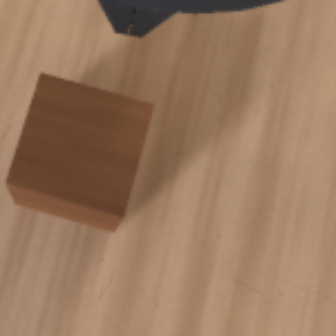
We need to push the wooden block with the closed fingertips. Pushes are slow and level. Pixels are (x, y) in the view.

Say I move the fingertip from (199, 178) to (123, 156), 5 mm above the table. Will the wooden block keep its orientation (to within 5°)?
No.
